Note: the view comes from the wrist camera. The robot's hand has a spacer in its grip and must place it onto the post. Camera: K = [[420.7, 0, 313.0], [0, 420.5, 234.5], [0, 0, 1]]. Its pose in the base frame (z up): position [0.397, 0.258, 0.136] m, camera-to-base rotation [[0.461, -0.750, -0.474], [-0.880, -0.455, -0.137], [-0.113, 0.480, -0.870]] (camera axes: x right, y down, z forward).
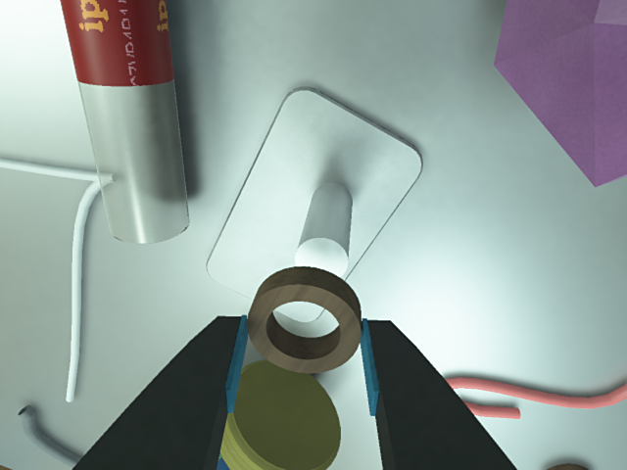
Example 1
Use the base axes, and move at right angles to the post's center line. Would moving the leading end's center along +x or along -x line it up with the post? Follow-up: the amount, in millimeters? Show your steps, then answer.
Move right ≈ 1.1 mm, along [0.33, -0.95, 0.00]
Move farther from the camera ≈ 0.5 mm, along [-0.95, -0.33, 0.00]
x: 1.1 × 0.33 + 0.5 × -0.95 = -0.1 mm
Final answer: -x, 0.1 mm
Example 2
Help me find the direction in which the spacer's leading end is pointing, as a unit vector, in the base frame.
[0.00, 0.00, -1.00]
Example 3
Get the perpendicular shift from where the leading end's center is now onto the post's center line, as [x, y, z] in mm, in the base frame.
[-0.1, -1.2, 0.0]
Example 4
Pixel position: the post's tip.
(321,261)
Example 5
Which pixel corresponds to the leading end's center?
(307,310)
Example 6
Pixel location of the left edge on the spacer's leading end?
(254,300)
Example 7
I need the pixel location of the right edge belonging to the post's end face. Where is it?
(347,265)
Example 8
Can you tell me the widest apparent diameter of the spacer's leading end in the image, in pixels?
108 px
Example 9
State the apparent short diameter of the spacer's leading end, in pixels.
84 px
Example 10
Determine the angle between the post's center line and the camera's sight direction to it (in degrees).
33°
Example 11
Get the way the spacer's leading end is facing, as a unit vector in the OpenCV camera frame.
[0.11, -0.48, 0.87]
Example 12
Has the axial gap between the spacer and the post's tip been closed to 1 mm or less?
no
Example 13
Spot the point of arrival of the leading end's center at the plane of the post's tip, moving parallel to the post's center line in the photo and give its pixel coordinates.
(317,258)
